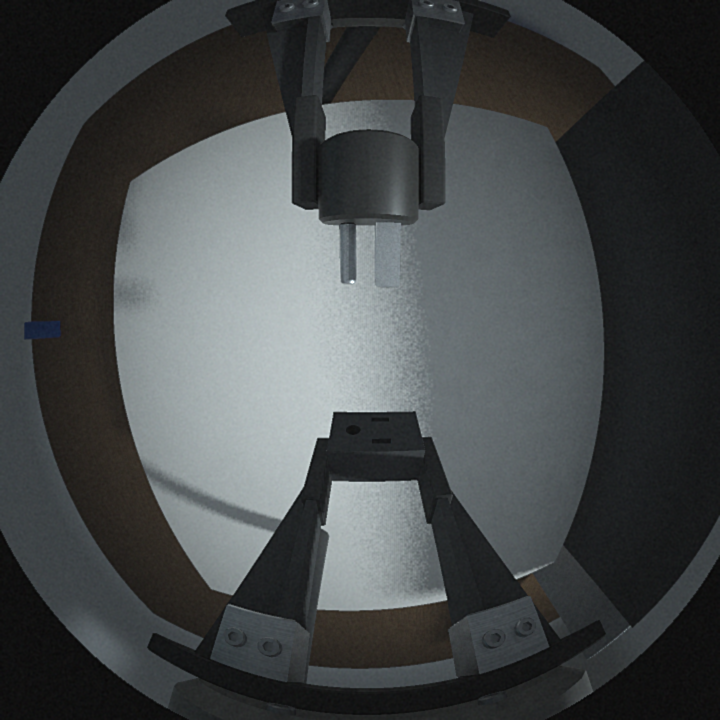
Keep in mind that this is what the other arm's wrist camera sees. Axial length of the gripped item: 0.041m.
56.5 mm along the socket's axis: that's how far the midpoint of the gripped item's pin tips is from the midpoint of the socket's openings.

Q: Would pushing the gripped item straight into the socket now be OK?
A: Yes. It's lined up and straight, so slide it straight in.
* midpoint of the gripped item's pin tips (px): (368, 283)
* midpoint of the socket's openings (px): (367, 429)
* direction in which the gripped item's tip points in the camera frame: [0.00, 0.90, 0.44]
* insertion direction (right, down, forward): [0.00, 0.90, 0.44]
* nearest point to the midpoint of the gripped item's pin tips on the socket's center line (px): (368, 283)
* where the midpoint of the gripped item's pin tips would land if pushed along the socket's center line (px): (367, 429)
